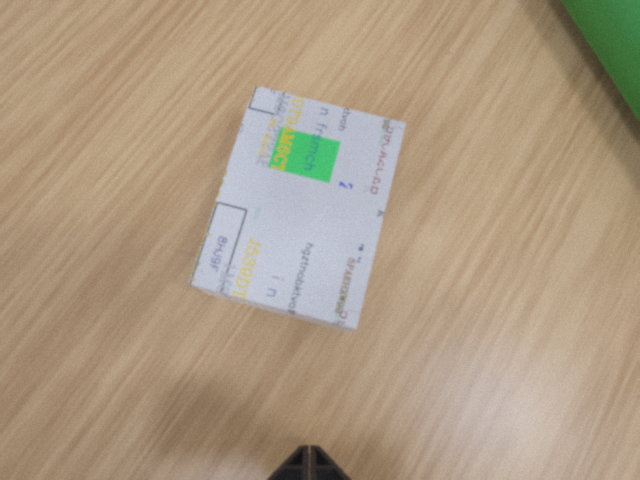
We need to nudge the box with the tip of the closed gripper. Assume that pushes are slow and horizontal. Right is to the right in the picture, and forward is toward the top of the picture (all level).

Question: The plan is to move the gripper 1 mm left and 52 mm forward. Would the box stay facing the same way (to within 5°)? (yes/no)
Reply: yes

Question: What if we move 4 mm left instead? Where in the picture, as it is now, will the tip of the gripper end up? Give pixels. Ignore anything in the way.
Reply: [295, 457]
